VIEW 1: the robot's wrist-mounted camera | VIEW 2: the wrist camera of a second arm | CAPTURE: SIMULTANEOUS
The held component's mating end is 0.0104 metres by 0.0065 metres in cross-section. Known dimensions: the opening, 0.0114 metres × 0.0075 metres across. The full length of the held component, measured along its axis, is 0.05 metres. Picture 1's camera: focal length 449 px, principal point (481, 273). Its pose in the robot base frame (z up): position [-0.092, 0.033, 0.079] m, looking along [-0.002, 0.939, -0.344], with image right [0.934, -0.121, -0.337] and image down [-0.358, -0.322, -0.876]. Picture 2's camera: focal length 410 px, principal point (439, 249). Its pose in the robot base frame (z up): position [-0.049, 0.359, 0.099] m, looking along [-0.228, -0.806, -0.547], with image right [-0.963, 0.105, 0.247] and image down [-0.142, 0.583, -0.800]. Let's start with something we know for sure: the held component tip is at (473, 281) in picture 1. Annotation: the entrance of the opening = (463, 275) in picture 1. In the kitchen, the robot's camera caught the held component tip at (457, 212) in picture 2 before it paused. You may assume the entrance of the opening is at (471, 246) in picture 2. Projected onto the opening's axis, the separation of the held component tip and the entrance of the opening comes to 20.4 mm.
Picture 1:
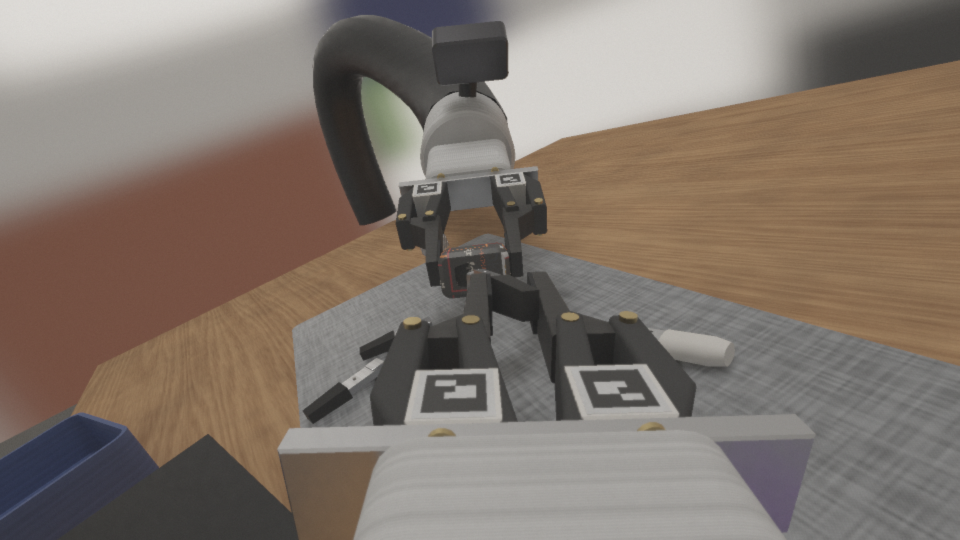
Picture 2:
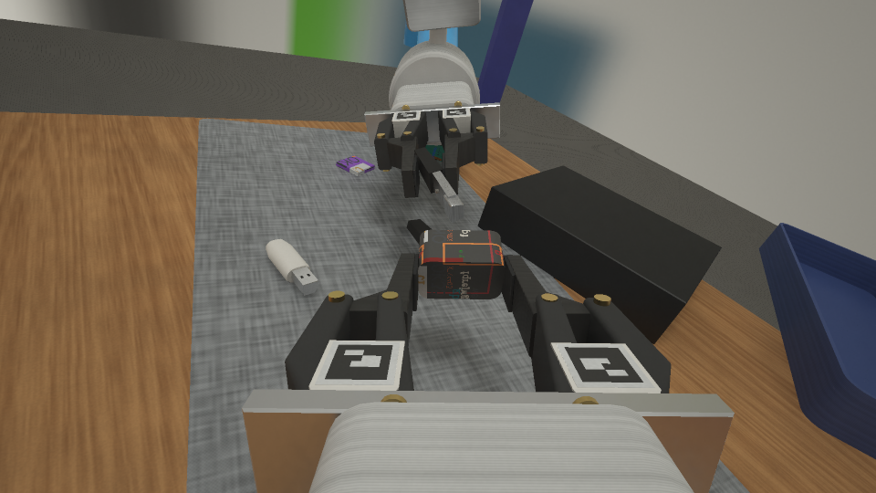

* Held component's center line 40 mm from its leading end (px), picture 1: (517, 300)
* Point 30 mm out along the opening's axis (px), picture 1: (460, 290)
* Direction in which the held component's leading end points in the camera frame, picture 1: [-0.37, -0.13, 0.92]
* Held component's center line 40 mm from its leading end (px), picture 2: (426, 165)
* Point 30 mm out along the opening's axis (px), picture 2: (468, 201)
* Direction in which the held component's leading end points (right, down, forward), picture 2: [0.37, 0.66, -0.66]
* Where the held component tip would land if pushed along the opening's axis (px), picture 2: (459, 244)
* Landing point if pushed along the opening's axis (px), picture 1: (474, 272)
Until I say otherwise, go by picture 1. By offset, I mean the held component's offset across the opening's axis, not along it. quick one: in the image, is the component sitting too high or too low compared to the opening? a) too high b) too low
a
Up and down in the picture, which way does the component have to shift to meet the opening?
Down
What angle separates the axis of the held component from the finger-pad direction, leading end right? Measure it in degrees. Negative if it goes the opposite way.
-21
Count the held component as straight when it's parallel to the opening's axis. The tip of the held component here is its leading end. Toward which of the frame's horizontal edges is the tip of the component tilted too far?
Toward the bottom edge
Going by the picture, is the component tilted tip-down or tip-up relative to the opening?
tip-down
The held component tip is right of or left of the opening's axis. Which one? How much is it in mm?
Right, 5.0 mm
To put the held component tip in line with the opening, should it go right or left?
Left
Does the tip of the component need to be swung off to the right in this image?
Yes.
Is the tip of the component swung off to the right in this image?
No.
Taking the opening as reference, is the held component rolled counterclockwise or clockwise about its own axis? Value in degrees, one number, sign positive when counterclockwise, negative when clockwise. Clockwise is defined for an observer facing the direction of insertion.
-6
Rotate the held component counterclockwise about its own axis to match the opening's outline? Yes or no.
Yes
